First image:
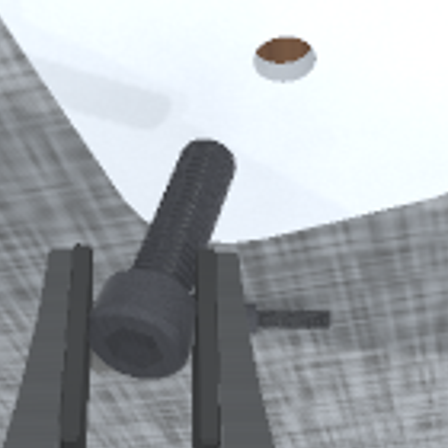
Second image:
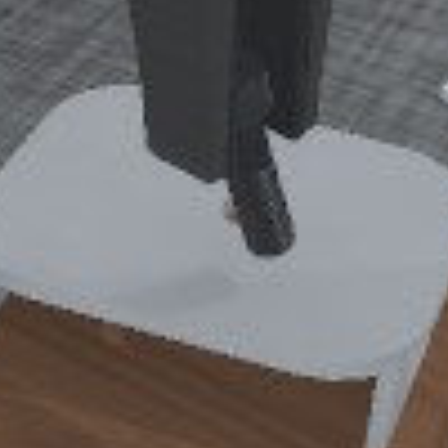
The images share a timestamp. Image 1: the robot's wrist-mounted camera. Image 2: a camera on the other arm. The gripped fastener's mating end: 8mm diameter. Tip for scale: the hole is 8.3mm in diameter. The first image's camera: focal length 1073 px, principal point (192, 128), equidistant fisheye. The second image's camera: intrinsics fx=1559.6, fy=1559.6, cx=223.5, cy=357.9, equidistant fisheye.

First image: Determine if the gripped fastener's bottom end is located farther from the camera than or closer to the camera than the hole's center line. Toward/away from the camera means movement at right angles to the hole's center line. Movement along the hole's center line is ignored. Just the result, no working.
Farther
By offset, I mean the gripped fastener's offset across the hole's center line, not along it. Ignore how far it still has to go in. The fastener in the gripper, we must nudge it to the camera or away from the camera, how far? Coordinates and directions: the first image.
To the camera, 12.3 mm.
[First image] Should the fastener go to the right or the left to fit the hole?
It should go to the right.
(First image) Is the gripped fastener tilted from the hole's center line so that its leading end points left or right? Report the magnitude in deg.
15 degrees right
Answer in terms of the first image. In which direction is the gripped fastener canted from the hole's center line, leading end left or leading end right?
Right
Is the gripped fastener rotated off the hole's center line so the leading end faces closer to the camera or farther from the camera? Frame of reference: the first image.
Farther
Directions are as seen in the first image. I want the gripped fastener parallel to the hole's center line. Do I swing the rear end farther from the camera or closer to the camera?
Farther
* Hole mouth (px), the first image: (284, 60)
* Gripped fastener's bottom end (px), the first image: (209, 160)
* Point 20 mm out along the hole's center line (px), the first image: (295, 176)
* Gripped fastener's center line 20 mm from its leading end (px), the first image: (169, 260)
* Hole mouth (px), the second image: (245, 210)
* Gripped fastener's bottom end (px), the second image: (271, 242)
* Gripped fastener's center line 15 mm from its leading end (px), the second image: (250, 172)
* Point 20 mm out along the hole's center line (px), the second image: (254, 110)
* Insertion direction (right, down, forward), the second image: [-0.06, 0.74, 0.67]
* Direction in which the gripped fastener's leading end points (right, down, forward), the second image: [0.23, 0.65, 0.73]
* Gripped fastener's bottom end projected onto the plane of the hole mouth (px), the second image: (268, 271)
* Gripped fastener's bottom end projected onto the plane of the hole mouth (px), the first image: (208, 128)
